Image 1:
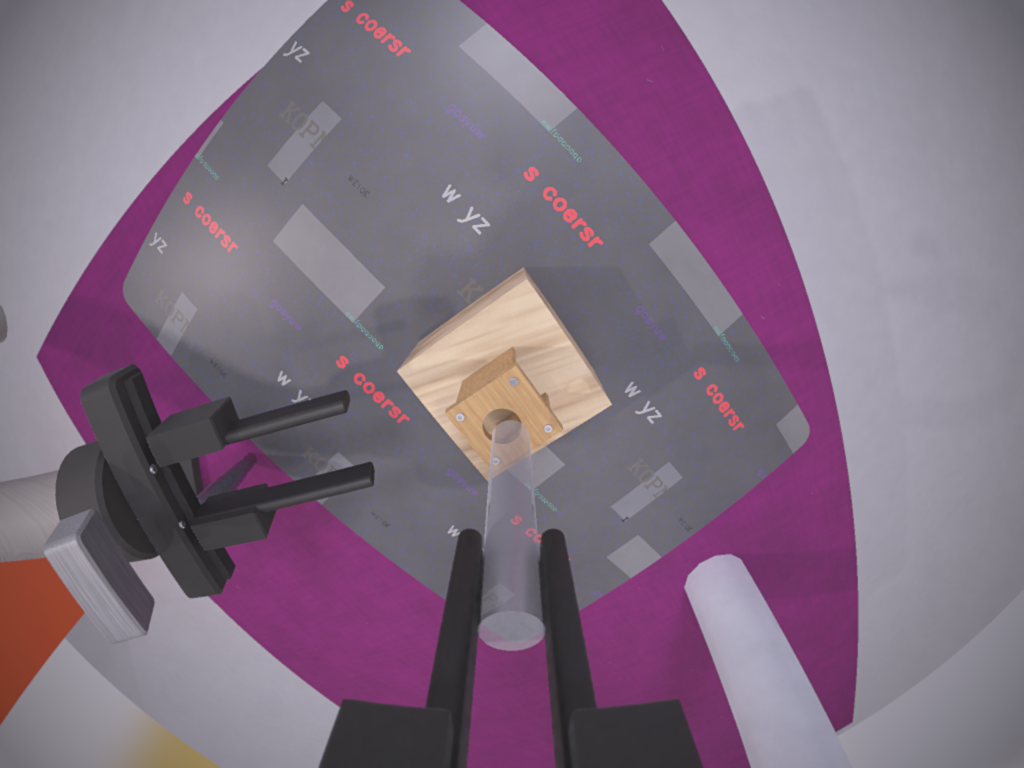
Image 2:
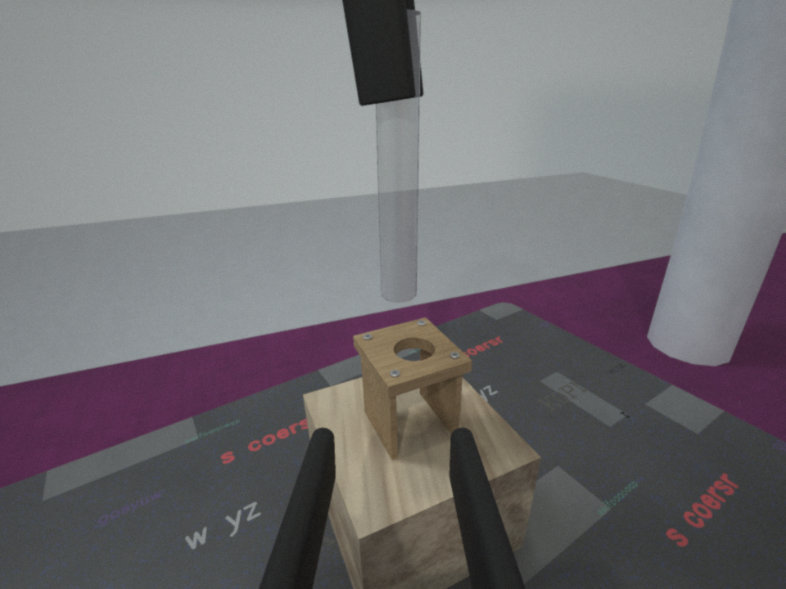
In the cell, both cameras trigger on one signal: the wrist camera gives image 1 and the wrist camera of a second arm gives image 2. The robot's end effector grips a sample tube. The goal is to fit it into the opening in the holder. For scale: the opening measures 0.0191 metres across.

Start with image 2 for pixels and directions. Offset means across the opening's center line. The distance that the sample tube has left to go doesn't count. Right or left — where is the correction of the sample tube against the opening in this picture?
Right
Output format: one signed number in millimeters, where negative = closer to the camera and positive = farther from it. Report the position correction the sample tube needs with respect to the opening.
-5.3
